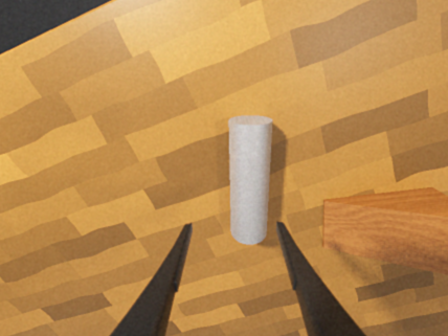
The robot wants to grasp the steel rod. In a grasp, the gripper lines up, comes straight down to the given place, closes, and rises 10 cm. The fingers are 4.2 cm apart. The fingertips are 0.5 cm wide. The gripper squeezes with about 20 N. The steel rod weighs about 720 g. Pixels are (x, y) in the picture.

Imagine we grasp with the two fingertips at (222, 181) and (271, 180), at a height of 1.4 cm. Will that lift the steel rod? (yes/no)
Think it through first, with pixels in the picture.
Way in: clear.
The fingers overlap it by 1.9 cm from their tips.
Width at the pads: 3.2 cm
Once gripped, the pads press on it head-on.
Weight: about 720 g
Center of mass: (249, 180), 0.2 cm horizontally from the middle of where it's gripped
The pads can hold that.
Answer: yes
